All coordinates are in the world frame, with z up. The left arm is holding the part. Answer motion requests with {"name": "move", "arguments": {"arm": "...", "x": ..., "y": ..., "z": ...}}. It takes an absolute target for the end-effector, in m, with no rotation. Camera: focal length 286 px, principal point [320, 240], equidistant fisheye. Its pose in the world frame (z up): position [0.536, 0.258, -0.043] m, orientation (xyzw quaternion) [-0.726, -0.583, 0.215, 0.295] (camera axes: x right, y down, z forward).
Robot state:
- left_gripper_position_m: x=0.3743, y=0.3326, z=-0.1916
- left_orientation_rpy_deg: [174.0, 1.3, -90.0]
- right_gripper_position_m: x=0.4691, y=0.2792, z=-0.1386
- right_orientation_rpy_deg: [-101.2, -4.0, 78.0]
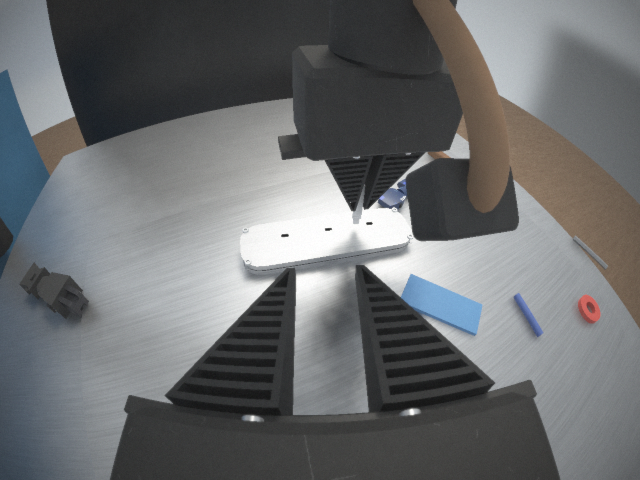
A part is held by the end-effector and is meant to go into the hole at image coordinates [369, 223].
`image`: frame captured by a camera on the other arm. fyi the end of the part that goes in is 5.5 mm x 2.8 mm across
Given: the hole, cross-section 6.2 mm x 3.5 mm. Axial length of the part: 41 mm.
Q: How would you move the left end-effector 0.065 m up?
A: {"name": "move", "arguments": {"arm": "left", "x": 0.3743, "y": 0.3326, "z": -0.1266}}

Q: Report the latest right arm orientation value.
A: [-101.2, -4.0, 78.0]
